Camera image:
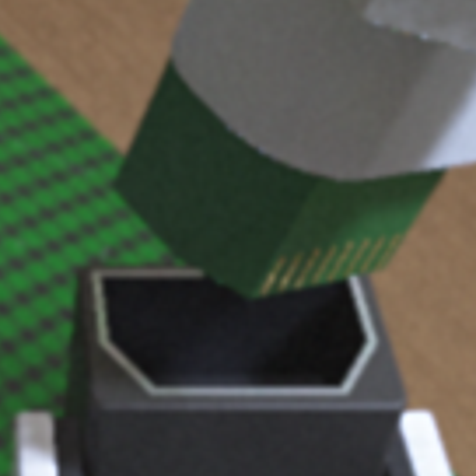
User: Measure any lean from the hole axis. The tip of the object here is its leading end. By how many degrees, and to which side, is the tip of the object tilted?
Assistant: 15° to the left
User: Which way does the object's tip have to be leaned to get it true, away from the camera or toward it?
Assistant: Away
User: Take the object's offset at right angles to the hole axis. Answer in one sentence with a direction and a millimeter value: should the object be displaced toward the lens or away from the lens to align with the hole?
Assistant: It should be displaced 1.8 mm away from the lens.
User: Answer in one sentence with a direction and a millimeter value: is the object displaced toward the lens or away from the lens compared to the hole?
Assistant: It is displaced 1.8 mm toward the lens.
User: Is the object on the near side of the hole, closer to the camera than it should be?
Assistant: Yes
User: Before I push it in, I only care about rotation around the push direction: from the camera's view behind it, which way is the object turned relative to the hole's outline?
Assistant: Counterclockwise
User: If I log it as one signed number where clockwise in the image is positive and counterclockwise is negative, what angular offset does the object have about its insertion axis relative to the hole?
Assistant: -32°
